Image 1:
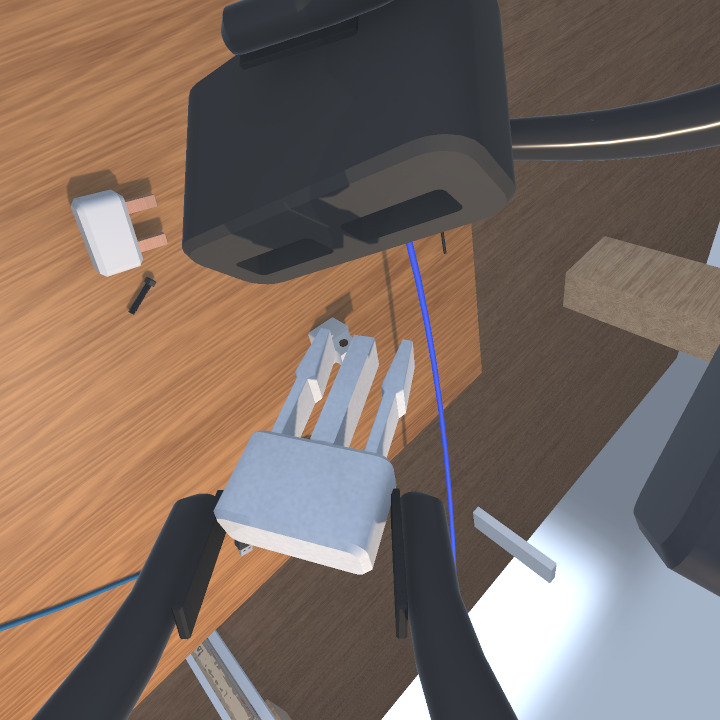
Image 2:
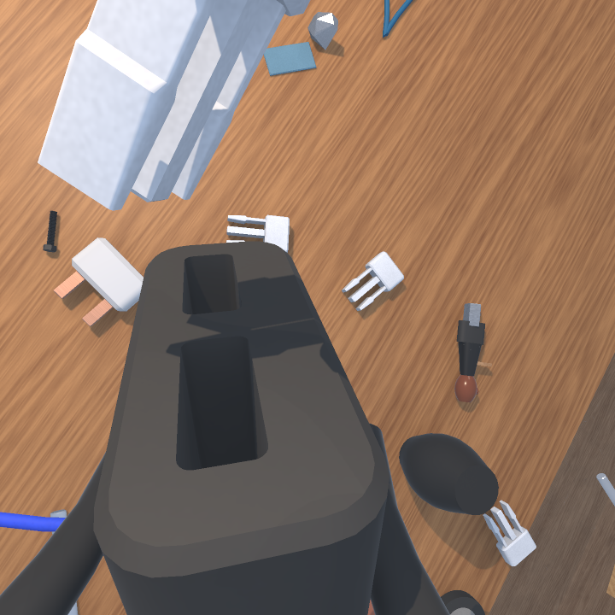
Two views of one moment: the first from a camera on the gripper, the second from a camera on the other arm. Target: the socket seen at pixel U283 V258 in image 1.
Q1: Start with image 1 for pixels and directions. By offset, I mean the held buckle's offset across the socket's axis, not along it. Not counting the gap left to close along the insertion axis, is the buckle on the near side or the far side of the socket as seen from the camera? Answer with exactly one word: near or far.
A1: near
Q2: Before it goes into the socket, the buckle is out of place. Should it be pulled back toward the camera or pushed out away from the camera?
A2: Pushed out
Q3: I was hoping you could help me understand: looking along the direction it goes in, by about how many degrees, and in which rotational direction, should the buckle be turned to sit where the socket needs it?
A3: 24° counterclockwise
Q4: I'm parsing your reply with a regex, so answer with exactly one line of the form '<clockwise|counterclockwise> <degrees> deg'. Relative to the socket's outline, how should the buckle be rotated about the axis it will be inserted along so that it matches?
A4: counterclockwise 24 deg
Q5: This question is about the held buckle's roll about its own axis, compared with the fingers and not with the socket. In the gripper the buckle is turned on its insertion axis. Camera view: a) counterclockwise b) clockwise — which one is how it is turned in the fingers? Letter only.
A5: a
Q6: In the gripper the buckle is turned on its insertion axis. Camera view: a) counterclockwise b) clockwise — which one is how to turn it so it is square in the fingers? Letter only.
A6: b
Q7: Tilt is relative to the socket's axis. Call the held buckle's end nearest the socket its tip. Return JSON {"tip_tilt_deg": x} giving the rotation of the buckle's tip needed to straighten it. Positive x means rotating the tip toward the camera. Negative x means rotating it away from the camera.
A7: {"tip_tilt_deg": 26}
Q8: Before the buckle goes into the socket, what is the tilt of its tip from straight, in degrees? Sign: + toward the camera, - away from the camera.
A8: -26°
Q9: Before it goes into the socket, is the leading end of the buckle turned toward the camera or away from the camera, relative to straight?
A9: away
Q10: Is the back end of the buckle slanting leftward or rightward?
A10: It slants leftward.
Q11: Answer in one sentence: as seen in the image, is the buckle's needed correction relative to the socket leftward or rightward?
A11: Its needed correction is leftward.
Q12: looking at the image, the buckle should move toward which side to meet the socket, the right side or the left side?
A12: the left side
